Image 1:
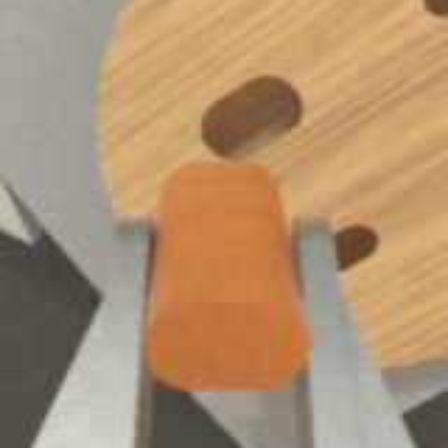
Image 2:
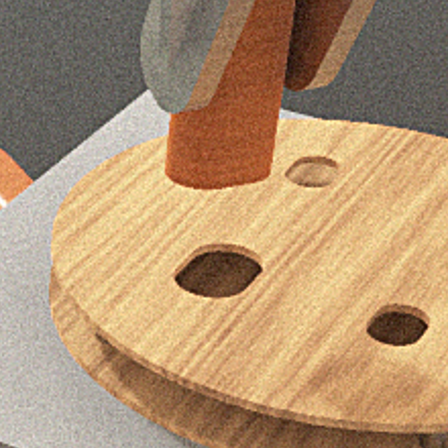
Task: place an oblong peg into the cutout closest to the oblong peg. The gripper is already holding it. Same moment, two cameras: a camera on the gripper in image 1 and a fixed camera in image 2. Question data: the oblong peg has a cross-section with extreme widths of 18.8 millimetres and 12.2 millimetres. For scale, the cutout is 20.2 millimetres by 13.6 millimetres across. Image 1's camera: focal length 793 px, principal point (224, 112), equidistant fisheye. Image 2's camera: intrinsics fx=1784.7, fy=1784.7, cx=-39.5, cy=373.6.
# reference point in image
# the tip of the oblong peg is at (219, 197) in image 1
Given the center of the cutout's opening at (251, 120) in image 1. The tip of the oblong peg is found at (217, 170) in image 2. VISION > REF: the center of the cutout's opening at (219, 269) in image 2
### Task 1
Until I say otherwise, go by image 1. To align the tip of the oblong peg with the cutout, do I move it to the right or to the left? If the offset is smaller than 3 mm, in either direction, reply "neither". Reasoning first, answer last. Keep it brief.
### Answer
Tip at (219, 197), cutout at (251, 120)
Gap along the axis ≈ 23.3 mm
Pushed straight in, it lands at (221, 143)
Its miss has a component of 31.0 px to the left
Scale that way ≈ 5.42 px/mm
Offset = 31.0 / 5.42 = 5.7 mm
Final answer: right
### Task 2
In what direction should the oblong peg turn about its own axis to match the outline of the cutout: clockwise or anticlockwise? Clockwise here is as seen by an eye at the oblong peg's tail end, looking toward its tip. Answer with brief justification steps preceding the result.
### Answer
Across its tip, its midline runs from (161, 197) to (278, 196)
Matched to the cutout, that would run from (172, 227) to (268, 165)
So it's rolled about 35° clockwise
Final answer: anticlockwise
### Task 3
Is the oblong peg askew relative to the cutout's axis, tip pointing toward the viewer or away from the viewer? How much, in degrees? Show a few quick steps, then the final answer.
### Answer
Tip at (219, 197)
30 mm back along its center line: (224, 295)
If it were straight, that would be at (216, 299)
The difference has a component of 4.2 px toward the viewer
At about 6.74 px/mm, that's 4.2 / 6.74 = 0.6 mm
Its tail end leans asin(0.6 / 30) = 1° that way, so its tip points away from the viewer
Final answer: 1° away
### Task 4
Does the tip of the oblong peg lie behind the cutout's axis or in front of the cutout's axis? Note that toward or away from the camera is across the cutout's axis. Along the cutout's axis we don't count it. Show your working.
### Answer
Image 1: tip at (219, 197), cutout at (251, 120)
Image 2: tip at (217, 170), cutout at (219, 269)
Let g be the gap along the axis, d the offset away from image 1's camera, and s the offset to the right in image 1
s ≈ -5.7 mm
In image 1 it looks 11.7 mm out along the axis: 0.34 g + 0.94 d + 0.05 s = 11.7
In image 2 it looks 16.6 mm out along the axis: 0.86 g - 0.41 d + 0.29 s = 16.6
Solving: g = 23.3 mm, d = 4.3 mm
Final answer: behind
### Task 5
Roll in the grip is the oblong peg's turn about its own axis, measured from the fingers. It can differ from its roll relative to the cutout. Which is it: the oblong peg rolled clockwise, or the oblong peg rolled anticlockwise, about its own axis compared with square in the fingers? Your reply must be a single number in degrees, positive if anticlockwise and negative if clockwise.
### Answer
0
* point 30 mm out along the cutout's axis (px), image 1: (256, 189)
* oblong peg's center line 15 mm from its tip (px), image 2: (228, 88)
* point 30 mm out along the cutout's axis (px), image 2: (236, 118)
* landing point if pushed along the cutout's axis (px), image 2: (204, 288)
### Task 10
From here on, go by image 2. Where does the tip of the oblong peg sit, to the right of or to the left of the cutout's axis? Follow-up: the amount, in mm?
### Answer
2.1 mm left
